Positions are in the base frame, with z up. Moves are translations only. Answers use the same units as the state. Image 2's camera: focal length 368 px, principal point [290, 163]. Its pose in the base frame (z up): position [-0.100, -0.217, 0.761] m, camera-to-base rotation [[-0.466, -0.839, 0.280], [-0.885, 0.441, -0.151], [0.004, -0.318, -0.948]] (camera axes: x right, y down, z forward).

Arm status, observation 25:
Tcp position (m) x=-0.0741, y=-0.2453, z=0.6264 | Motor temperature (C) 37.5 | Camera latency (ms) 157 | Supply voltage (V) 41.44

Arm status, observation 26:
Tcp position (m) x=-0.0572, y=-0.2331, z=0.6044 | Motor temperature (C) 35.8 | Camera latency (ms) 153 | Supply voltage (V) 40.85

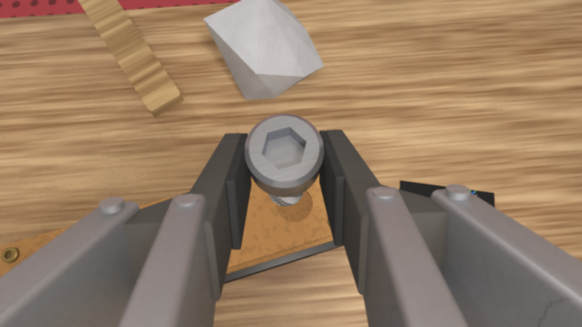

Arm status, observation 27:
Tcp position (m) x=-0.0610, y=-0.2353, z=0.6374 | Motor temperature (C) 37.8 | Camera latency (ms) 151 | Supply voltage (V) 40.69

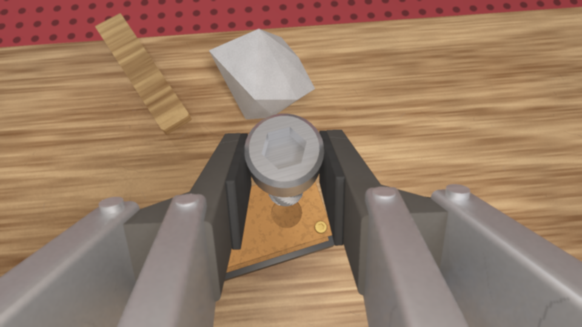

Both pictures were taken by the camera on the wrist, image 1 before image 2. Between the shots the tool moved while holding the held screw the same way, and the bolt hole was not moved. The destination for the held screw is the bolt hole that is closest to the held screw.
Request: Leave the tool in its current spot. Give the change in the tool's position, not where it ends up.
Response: x=0.0000, y=0.0000, z=0.0000
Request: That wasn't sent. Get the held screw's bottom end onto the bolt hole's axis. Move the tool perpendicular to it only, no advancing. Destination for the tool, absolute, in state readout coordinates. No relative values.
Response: x=-0.0632, y=-0.2343, z=0.6374
